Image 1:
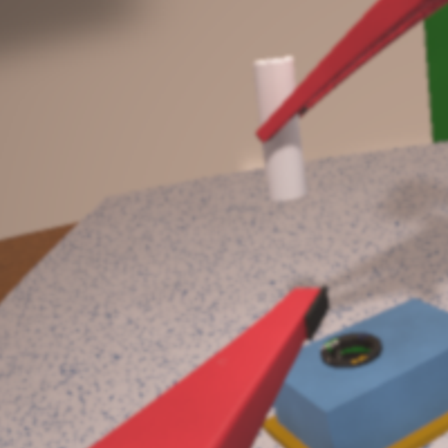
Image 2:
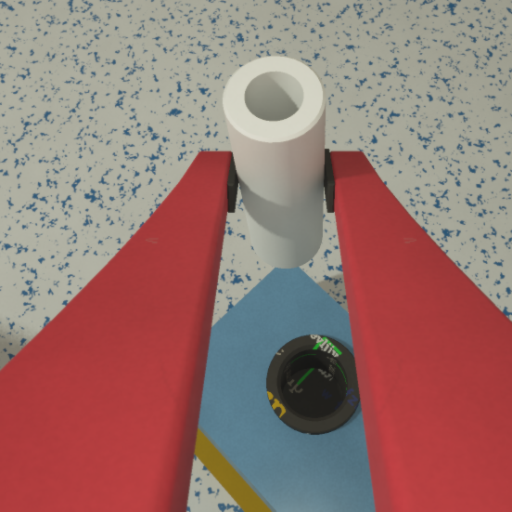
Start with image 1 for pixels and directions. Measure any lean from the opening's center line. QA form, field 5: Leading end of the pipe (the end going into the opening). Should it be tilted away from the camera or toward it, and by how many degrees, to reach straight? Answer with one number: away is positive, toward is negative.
-2°
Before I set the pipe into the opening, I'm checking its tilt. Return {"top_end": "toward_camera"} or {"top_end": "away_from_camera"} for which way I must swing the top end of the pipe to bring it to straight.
{"top_end": "away_from_camera"}
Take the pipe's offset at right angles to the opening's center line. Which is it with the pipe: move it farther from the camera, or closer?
Move it farther from the camera, 3.3 mm.
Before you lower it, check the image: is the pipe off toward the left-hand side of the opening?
Yes
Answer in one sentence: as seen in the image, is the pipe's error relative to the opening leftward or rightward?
Its error is leftward.
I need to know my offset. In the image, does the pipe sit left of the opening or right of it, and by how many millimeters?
Left of it, 17.4 mm
